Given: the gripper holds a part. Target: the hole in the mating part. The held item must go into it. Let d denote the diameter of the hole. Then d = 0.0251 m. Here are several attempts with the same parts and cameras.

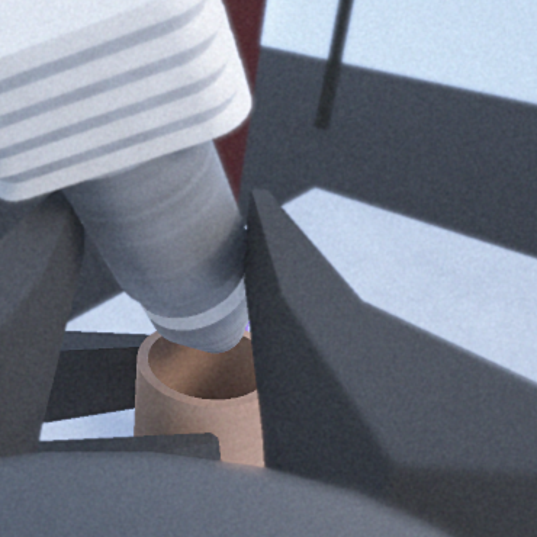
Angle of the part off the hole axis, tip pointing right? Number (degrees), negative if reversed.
20

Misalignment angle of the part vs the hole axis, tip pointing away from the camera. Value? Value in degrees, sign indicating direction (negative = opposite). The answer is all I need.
22

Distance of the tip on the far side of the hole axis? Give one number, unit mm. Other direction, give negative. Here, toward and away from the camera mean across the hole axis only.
2.8

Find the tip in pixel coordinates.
[219, 331]

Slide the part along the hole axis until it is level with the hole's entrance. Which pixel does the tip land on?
[216, 353]

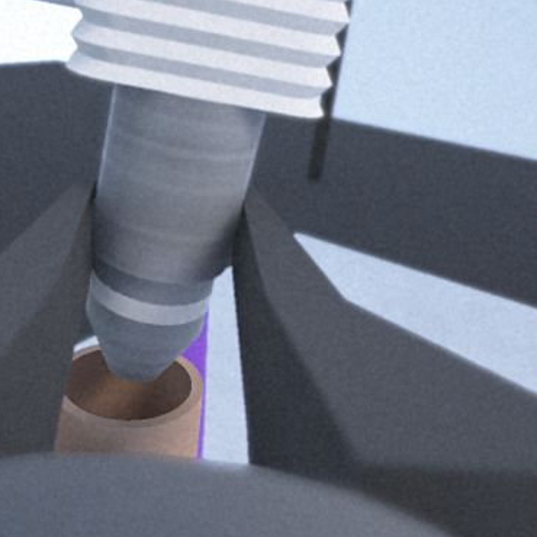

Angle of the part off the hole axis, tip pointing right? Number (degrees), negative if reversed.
-8

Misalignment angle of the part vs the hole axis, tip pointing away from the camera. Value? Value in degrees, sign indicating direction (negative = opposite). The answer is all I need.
3

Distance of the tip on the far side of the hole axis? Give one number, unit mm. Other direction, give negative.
1.4

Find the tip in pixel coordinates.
[134, 365]

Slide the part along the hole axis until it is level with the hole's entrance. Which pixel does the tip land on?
[133, 376]
